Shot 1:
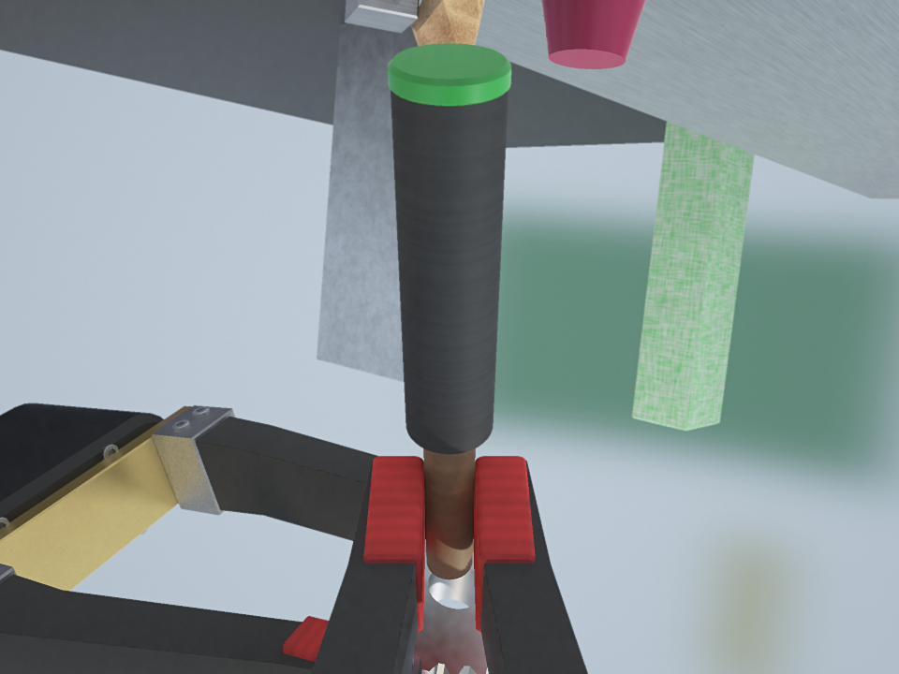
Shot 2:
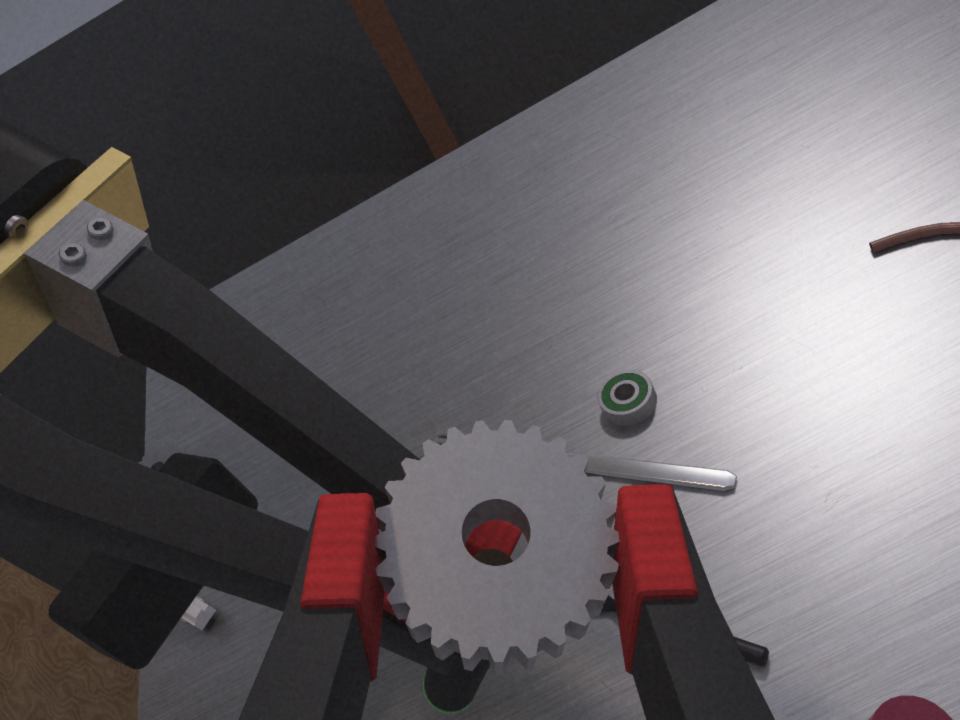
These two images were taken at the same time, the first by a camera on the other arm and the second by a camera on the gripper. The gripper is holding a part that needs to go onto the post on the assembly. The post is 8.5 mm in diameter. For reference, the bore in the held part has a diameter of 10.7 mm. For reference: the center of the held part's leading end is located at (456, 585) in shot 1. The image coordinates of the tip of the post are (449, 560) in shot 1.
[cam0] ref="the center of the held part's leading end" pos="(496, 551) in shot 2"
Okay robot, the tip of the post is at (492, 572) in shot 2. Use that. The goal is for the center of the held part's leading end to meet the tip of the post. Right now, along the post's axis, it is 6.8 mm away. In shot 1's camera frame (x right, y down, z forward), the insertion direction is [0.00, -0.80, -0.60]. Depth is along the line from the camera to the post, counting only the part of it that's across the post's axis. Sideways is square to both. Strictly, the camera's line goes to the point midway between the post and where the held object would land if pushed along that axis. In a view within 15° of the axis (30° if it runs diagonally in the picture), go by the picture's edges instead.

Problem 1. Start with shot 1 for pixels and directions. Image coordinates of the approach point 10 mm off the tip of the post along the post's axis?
(449, 592)

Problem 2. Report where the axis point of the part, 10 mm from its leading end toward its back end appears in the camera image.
(450, 620)

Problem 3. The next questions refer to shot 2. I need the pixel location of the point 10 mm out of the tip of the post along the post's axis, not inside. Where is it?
(499, 552)

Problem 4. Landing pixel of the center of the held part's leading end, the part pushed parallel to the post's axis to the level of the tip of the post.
(491, 564)

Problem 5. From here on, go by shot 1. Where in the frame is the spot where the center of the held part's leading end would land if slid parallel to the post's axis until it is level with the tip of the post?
(456, 563)

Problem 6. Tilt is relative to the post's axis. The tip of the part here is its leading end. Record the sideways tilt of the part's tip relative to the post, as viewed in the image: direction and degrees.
Right, 6°

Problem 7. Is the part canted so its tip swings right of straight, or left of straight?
Right

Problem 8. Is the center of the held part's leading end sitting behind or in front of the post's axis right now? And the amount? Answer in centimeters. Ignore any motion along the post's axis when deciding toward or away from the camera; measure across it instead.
in front, 0.1 cm

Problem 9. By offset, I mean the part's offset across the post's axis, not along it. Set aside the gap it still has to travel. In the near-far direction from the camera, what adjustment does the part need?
Move it farther from the camera.

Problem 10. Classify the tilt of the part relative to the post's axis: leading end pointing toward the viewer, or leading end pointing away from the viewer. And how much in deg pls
away, 6°

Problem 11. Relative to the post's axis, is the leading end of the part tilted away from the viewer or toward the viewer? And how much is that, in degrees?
away, 6°

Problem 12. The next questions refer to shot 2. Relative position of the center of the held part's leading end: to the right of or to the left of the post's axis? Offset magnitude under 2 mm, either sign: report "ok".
ok

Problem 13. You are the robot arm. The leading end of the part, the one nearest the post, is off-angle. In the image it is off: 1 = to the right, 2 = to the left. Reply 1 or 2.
1

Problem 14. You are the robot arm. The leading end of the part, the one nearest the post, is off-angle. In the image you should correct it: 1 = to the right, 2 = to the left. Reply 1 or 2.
2
